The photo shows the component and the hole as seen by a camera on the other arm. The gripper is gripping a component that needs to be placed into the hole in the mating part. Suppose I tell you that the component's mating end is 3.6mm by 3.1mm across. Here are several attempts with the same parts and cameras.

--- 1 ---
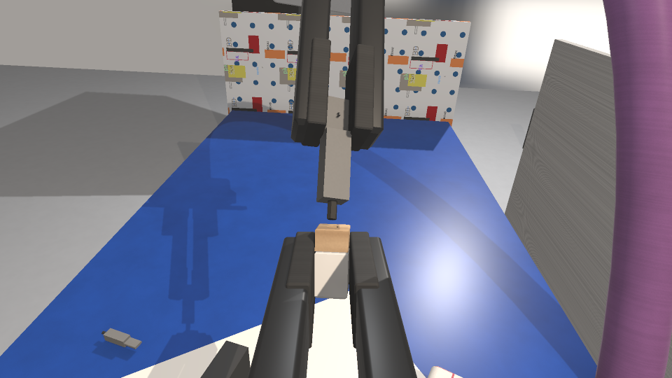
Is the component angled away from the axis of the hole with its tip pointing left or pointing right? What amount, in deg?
Left, 1.3°
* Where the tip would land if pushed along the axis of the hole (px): [331, 226]

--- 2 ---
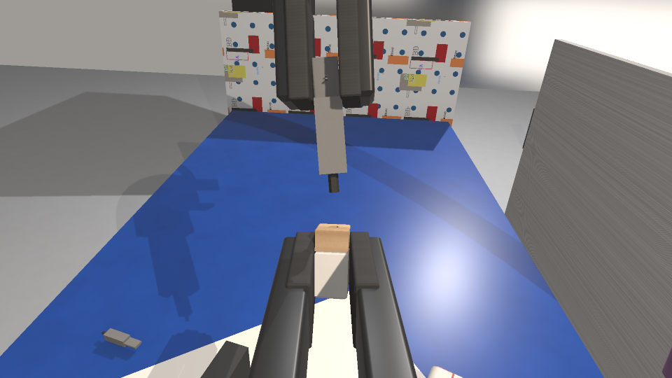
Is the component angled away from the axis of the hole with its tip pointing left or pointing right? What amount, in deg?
Right, 5.5°
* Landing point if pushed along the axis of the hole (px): [333, 225]

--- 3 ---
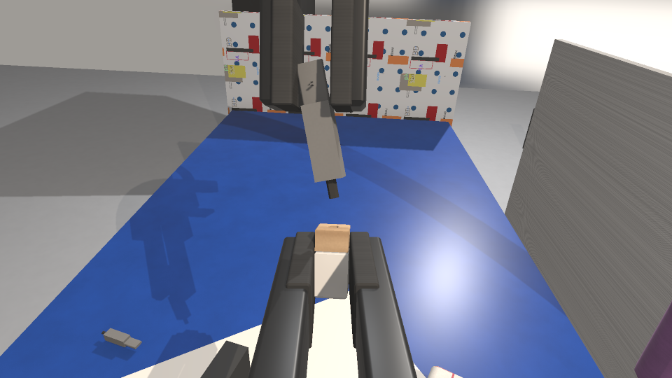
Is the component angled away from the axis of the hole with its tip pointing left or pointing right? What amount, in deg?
Right, 11.6°
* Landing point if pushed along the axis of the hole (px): [333, 226]

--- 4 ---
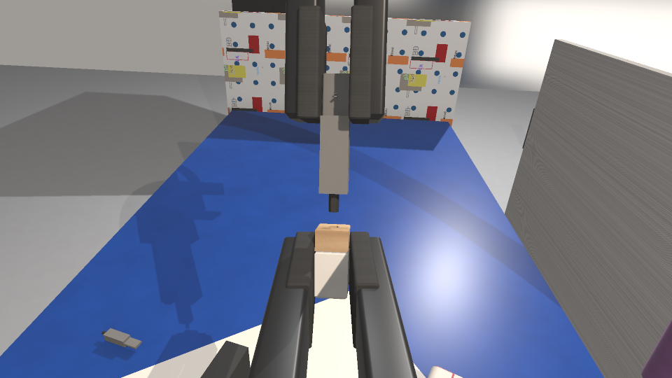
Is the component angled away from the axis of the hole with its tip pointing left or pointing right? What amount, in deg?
0.0°
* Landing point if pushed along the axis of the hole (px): [333, 226]

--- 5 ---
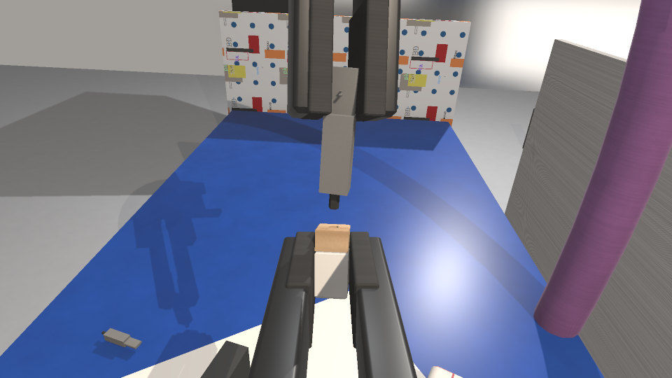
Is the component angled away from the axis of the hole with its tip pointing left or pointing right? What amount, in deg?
Left, 2.6°
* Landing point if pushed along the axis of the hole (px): [333, 226]

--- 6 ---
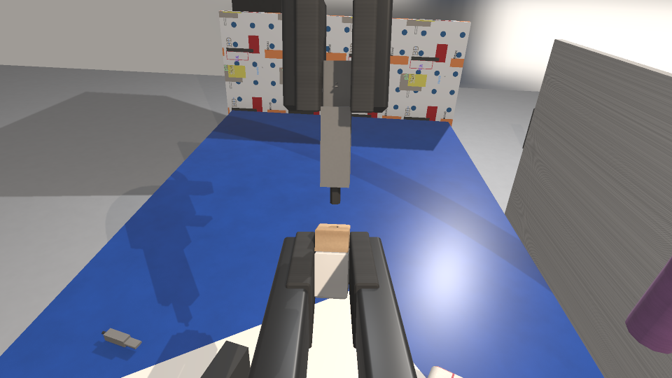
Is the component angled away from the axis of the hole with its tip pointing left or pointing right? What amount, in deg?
Right, 0.3°
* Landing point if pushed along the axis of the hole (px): [334, 227]

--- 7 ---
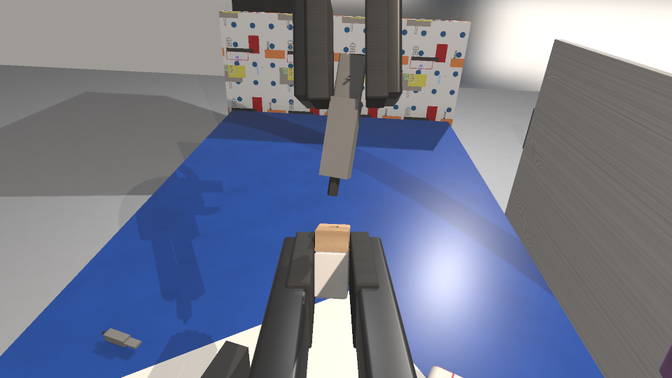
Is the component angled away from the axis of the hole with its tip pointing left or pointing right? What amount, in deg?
Left, 7.4°
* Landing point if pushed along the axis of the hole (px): [331, 227]

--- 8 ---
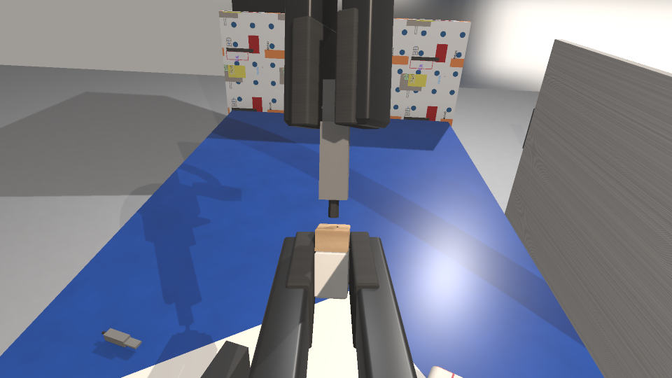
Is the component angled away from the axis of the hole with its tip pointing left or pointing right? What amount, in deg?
0.0°
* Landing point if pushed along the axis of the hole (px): [333, 226]
